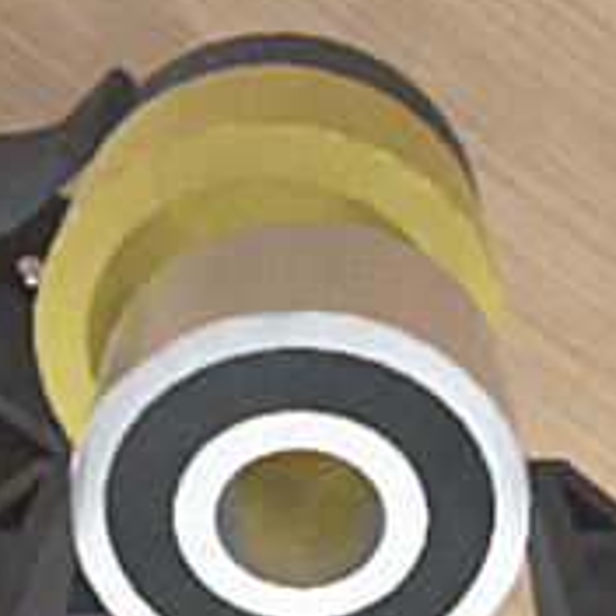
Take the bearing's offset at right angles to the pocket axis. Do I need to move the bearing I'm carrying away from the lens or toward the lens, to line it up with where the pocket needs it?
I need to move it away from the lens.
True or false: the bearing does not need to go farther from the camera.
False
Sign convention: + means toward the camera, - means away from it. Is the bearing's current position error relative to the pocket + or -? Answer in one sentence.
The error is +.
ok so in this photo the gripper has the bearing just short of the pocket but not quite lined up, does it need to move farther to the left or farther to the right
farther to the left
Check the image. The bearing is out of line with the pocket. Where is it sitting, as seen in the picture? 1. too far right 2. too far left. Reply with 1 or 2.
1
